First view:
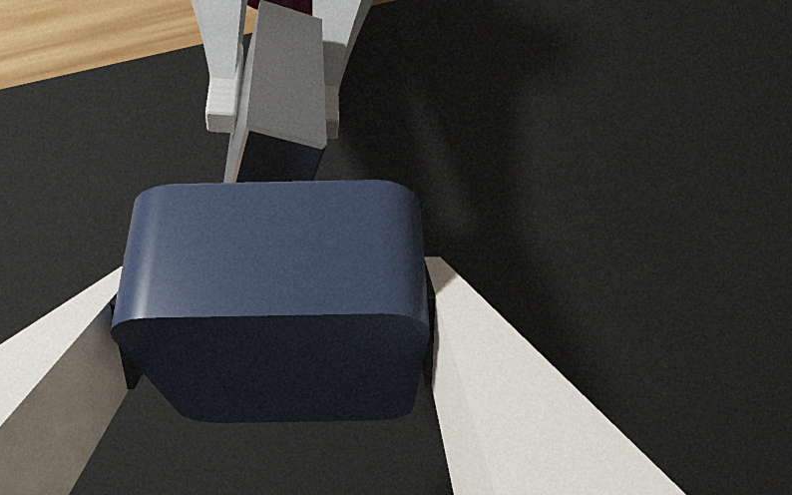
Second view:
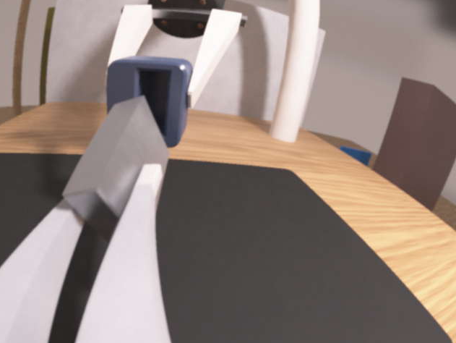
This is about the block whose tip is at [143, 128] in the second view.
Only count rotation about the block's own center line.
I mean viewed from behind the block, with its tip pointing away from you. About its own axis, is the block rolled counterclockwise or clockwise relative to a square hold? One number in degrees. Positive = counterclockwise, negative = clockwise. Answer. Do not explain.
13
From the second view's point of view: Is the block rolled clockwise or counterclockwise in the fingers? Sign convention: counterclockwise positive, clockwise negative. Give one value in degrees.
13
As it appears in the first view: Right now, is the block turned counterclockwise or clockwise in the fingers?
clockwise
